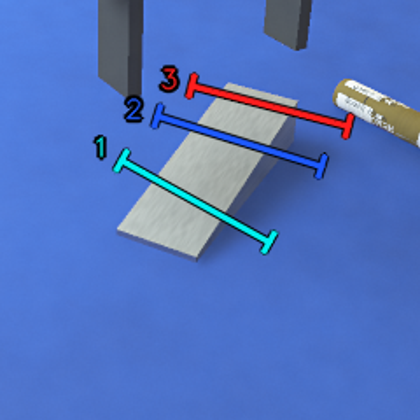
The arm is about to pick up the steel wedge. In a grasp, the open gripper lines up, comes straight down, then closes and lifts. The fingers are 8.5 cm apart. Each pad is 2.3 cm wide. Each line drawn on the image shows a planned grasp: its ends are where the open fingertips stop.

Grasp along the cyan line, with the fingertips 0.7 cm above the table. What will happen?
It slips out of the fingers as they lift.
